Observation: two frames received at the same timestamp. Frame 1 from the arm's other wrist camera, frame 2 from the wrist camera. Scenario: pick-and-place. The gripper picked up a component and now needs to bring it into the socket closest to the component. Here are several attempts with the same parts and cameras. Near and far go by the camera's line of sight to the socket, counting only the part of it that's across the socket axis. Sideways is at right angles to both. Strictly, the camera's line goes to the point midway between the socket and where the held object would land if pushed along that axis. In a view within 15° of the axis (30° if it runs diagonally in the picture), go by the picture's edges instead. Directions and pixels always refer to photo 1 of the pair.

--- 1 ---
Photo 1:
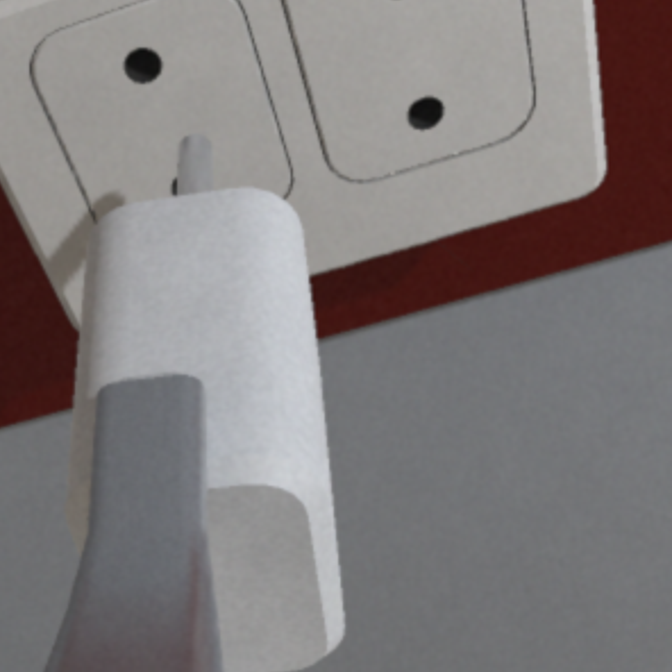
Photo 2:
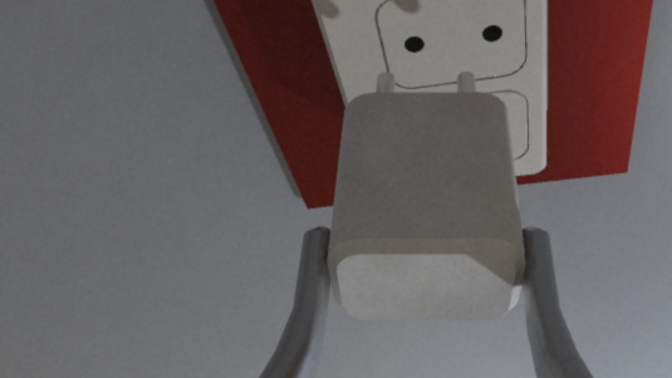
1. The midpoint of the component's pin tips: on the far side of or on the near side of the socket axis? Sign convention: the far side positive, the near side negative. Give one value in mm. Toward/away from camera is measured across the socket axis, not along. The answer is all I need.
+6.5
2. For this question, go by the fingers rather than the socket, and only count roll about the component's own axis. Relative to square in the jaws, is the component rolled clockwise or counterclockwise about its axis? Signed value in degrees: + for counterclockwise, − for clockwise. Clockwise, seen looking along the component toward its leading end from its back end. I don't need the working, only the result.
0
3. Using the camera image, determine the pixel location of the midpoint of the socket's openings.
(166, 129)
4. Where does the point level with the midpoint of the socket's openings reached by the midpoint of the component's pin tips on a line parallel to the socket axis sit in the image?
(202, 168)
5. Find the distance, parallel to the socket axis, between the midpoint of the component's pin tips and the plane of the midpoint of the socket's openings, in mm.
9.4 mm

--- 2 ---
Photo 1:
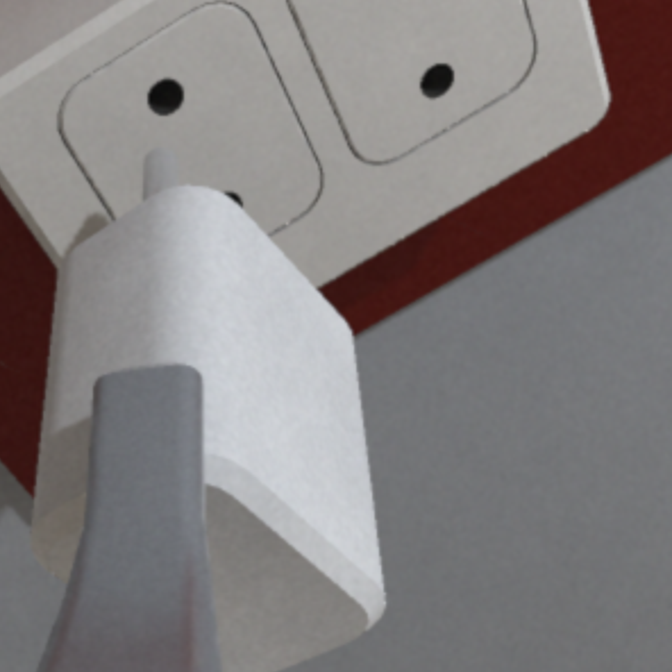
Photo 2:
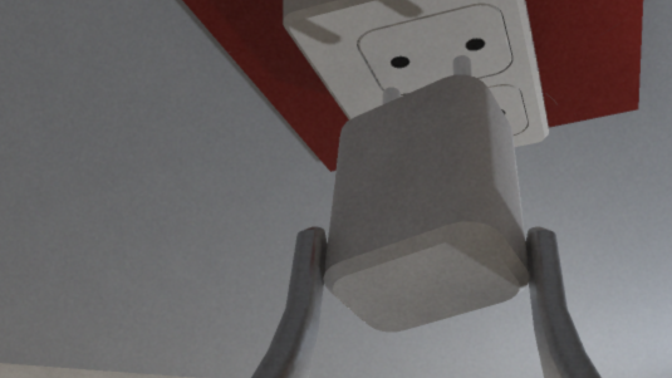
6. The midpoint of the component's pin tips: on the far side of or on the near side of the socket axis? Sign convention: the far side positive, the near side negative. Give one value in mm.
+2.8
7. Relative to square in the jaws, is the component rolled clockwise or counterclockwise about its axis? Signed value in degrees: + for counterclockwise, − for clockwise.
+28
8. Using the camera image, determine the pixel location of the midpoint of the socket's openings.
(196, 154)
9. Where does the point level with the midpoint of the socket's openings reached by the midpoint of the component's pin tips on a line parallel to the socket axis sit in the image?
(190, 180)
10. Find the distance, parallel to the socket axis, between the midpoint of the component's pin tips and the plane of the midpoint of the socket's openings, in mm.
8.0 mm

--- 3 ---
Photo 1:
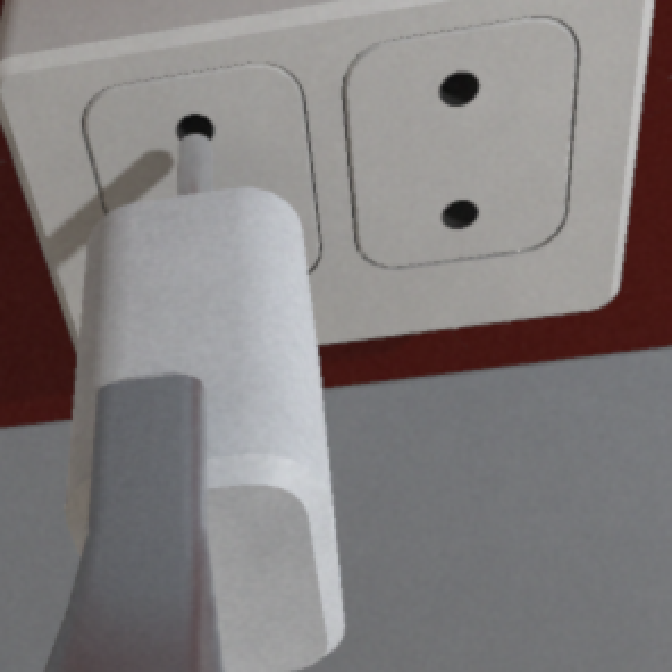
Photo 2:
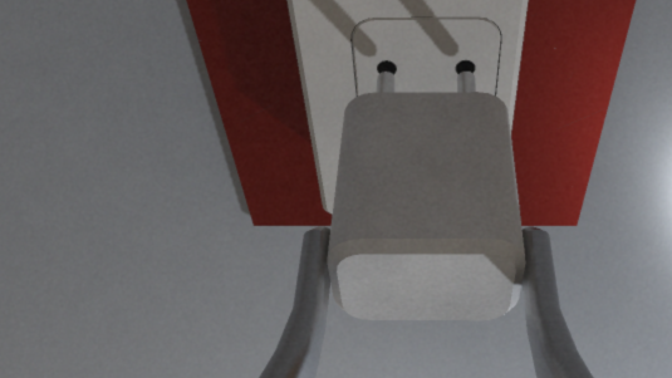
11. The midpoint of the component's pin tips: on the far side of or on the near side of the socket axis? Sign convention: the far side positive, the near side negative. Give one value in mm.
0.0
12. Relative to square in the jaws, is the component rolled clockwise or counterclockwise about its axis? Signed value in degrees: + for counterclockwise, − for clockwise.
0
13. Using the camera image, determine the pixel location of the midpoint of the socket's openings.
(207, 192)
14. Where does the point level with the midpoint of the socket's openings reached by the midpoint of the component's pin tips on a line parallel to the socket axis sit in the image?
(207, 192)
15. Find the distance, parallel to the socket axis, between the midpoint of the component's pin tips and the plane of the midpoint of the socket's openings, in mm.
3.5 mm
